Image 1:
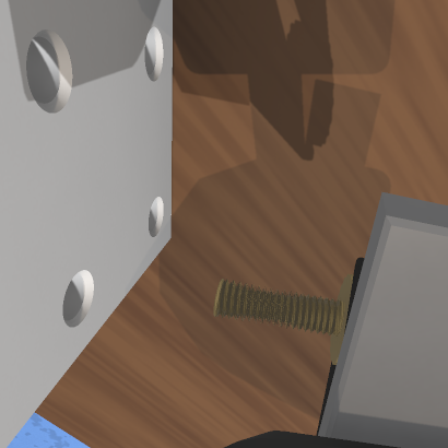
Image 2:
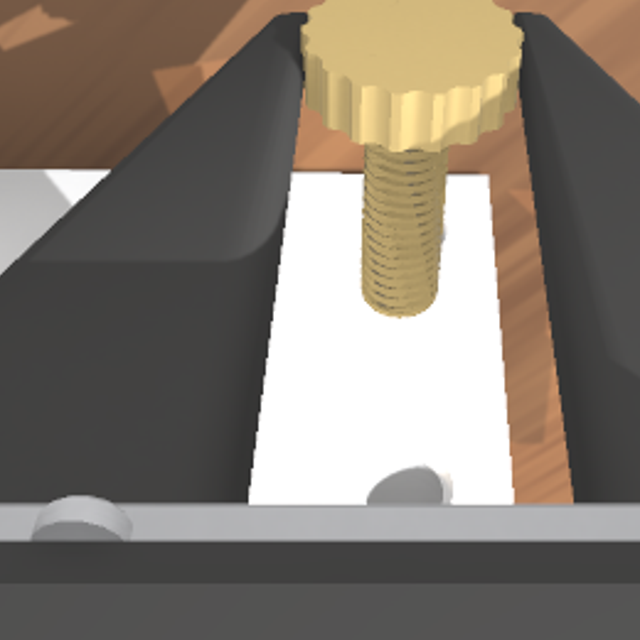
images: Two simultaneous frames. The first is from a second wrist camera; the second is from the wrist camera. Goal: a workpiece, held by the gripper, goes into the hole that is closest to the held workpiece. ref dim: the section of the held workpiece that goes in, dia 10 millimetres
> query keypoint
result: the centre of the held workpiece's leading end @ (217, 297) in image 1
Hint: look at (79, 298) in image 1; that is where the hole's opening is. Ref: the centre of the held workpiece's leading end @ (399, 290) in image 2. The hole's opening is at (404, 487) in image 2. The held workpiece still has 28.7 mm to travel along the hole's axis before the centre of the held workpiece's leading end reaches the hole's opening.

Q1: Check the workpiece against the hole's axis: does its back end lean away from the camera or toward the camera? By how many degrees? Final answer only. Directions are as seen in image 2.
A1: away, 2°

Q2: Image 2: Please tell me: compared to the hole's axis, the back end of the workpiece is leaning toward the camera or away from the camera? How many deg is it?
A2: away, 2°

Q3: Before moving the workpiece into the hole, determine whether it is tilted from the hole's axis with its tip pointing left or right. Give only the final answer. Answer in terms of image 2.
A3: left

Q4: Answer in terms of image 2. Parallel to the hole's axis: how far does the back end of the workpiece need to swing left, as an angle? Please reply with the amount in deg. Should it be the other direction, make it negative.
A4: 2

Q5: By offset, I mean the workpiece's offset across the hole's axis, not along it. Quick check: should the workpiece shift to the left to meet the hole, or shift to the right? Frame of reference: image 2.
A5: It should shift to the right.

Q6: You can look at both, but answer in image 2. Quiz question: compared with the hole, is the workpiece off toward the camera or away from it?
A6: Away from it
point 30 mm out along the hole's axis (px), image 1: (214, 320)
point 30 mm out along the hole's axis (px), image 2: (405, 335)
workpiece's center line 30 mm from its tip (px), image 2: (409, 95)
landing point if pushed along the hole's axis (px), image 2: (398, 433)
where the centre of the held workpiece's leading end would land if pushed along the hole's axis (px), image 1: (96, 277)

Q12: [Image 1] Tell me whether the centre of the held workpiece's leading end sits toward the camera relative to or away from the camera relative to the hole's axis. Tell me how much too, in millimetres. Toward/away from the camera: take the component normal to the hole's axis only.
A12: away, 6 mm

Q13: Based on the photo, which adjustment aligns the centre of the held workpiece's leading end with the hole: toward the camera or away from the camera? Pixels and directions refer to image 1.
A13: toward
